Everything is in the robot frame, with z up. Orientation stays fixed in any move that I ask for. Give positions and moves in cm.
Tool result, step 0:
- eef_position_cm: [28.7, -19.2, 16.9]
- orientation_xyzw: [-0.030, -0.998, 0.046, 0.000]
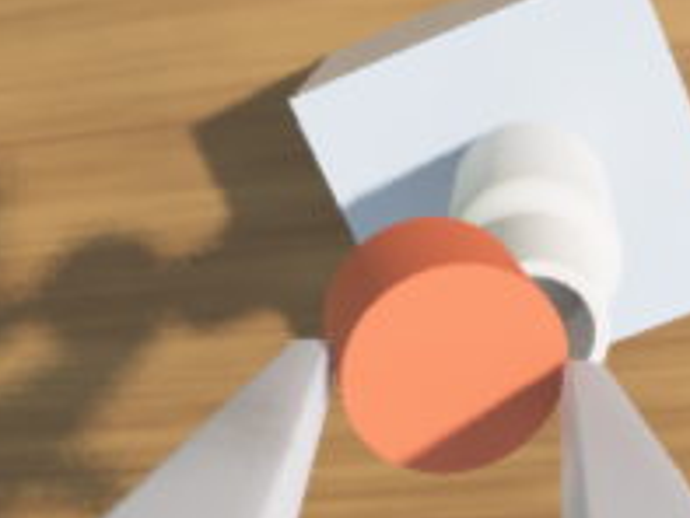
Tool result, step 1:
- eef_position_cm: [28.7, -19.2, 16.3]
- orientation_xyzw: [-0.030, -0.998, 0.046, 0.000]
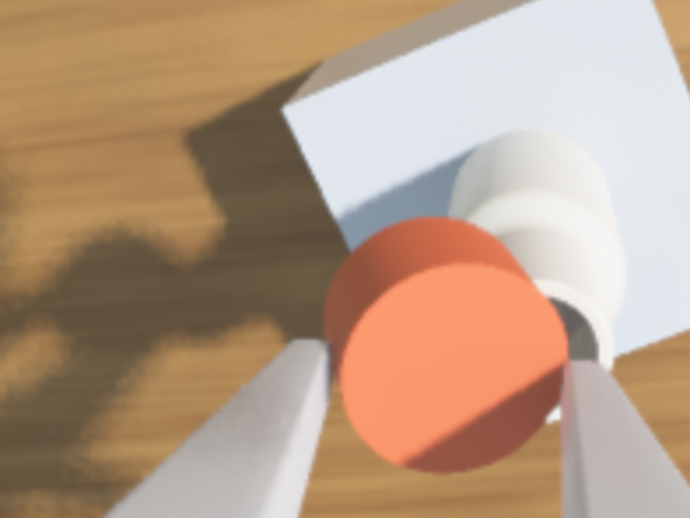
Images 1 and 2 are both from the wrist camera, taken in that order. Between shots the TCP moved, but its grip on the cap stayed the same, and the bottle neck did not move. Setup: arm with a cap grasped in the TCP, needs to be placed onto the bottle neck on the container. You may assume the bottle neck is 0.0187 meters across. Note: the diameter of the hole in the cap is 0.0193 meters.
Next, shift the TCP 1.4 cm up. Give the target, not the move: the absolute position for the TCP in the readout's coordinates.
[28.7, -19.2, 17.7]

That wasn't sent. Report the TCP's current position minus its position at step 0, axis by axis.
[0.0, 0.0, -0.6]
